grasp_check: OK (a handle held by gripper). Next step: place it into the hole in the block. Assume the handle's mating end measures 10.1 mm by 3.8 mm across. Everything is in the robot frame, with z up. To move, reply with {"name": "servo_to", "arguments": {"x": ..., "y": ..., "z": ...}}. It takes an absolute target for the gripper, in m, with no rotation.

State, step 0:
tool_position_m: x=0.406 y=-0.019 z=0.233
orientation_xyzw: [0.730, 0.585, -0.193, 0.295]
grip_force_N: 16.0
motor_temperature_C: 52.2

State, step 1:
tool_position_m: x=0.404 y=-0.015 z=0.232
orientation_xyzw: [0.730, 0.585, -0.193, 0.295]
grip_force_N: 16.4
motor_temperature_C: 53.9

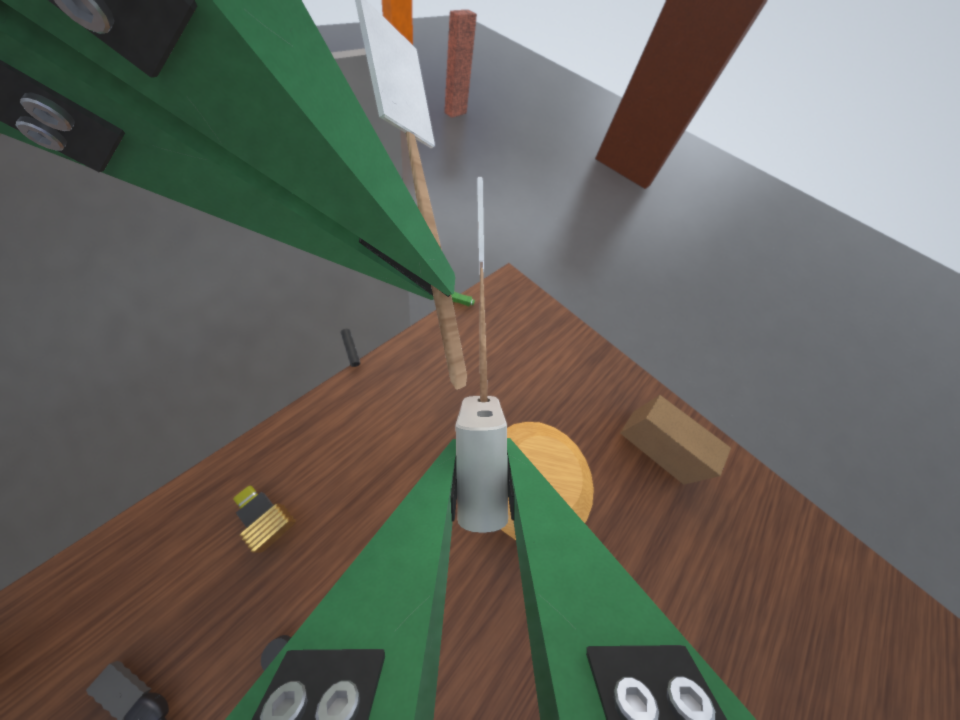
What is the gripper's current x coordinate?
0.404
